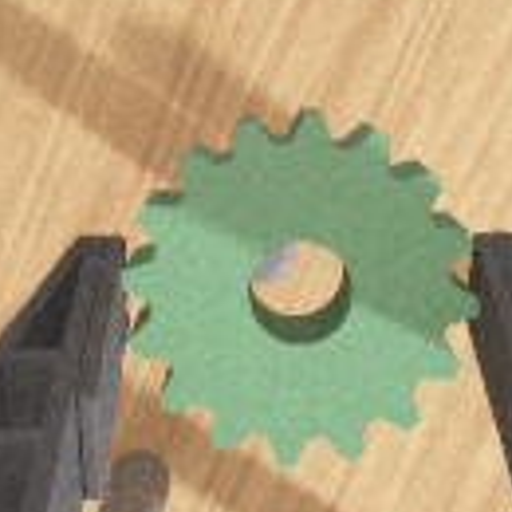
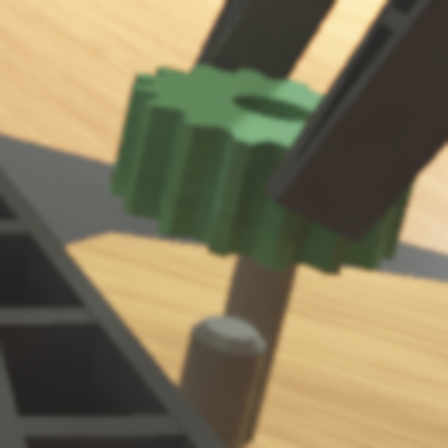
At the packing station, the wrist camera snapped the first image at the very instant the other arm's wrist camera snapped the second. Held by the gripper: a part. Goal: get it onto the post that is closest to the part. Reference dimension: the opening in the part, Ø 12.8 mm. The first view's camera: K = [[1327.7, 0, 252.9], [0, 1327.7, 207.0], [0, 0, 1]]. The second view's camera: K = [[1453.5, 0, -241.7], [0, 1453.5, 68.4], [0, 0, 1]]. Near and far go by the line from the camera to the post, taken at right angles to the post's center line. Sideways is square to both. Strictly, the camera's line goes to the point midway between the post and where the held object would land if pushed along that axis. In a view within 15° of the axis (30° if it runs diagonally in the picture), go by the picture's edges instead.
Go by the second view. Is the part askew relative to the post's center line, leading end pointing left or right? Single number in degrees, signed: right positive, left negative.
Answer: 0

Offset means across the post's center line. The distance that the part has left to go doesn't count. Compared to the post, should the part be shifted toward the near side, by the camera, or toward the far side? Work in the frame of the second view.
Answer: Toward the near side, 4.4 mm.

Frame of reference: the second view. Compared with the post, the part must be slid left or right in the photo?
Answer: Right
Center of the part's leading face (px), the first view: (295, 268)
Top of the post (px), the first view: (259, 248)
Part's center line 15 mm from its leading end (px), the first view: (299, 289)
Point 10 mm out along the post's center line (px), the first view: (260, 259)
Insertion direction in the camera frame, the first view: [-0.01, -0.12, 0.99]
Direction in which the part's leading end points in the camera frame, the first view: [-0.01, -0.13, 0.99]
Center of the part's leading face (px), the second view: (248, 215)
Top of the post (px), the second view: (230, 326)
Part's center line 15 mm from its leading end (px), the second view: (270, 125)
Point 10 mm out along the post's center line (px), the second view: (244, 269)
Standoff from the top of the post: 17.4 mm
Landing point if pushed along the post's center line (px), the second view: (224, 314)
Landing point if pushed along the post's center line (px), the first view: (290, 249)
